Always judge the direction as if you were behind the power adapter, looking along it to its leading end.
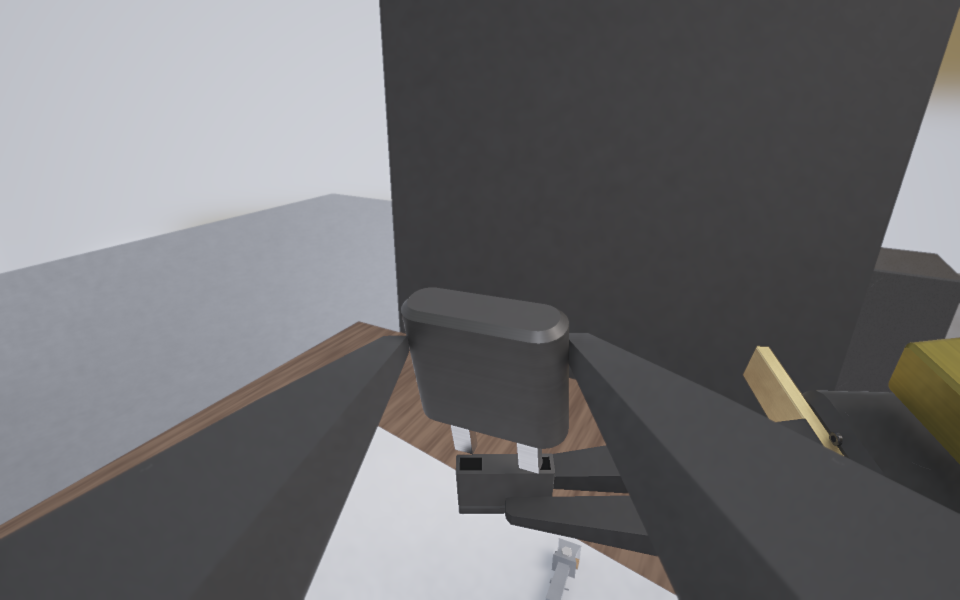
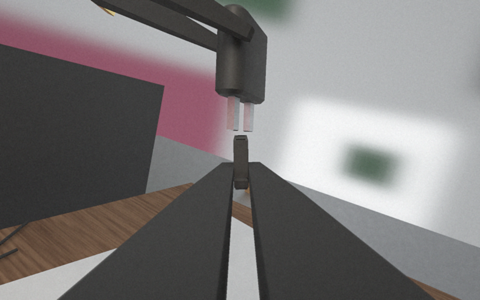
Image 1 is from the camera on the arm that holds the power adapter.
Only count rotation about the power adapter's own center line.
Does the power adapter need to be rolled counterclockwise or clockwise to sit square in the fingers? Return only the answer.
counterclockwise

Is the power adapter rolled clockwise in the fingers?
yes
